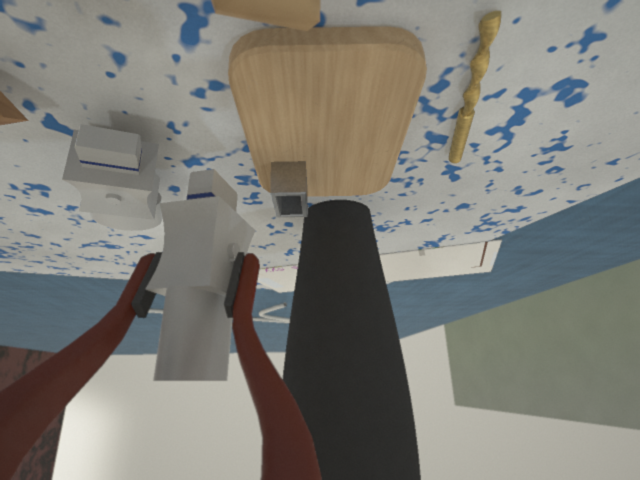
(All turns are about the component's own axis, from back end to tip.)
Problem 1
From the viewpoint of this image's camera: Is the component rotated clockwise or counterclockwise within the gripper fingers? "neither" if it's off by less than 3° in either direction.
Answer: Counterclockwise
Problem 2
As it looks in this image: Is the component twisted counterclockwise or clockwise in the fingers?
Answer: Counterclockwise
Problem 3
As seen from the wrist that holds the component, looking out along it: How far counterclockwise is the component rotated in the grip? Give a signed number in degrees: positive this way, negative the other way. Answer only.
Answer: 13.4
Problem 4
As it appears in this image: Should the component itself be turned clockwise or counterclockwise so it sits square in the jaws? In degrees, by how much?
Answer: Clockwise, 13.4°
